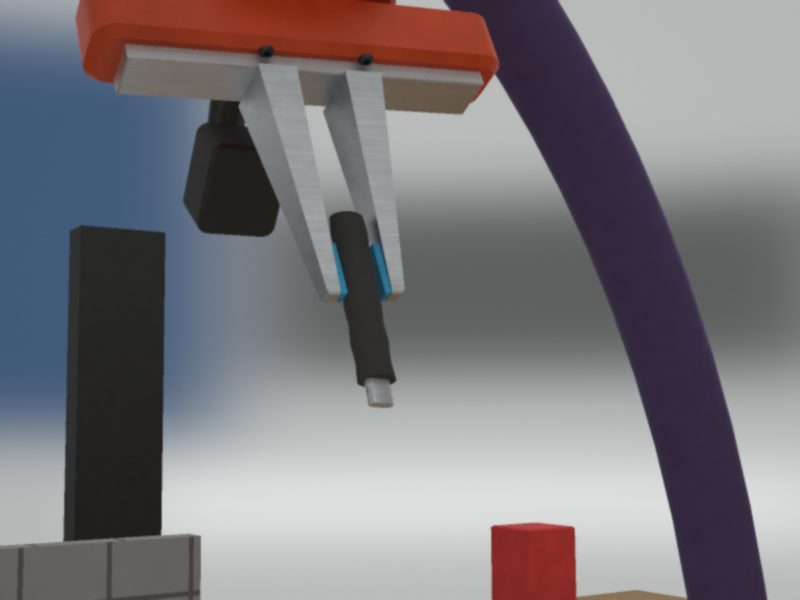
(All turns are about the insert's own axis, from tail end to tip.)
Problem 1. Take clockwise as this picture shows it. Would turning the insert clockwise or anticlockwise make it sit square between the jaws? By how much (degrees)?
Anticlockwise, 9°
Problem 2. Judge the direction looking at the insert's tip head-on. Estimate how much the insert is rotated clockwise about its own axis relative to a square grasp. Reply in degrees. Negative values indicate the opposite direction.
+9
